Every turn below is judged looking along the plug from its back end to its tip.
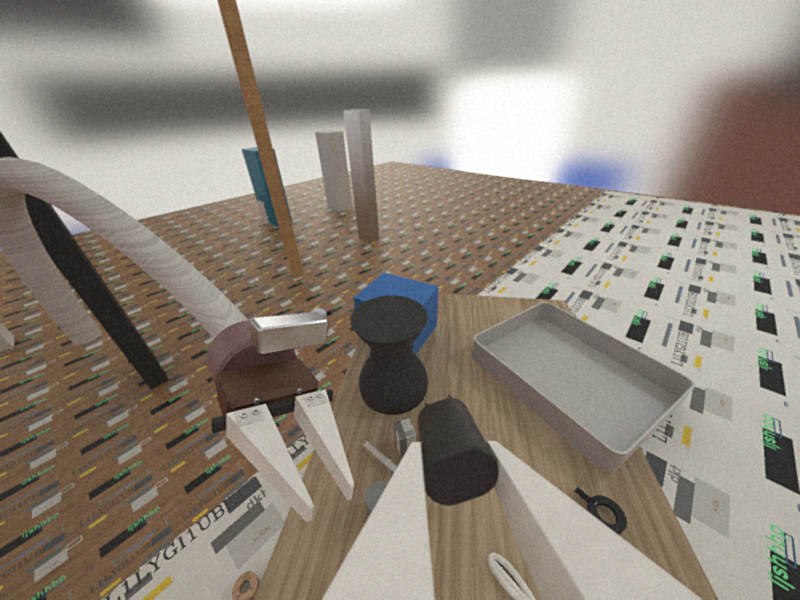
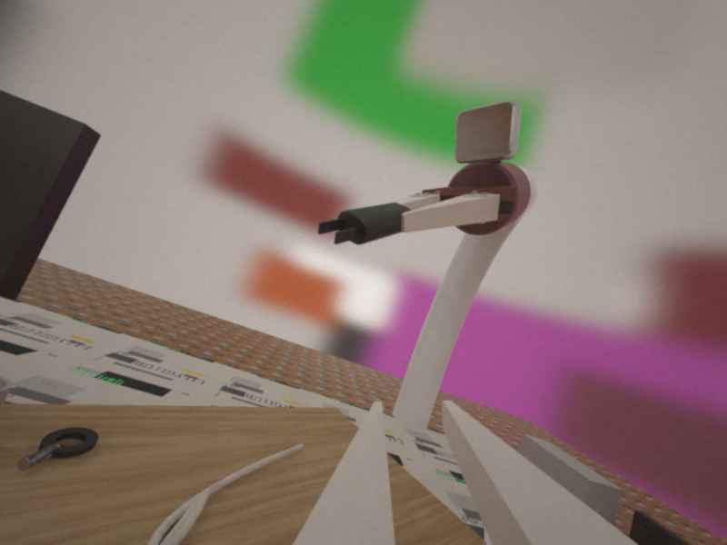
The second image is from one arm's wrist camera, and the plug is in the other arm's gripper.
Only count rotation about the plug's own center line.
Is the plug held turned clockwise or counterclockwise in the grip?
counterclockwise
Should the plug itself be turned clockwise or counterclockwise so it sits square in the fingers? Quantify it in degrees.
18 deg clockwise
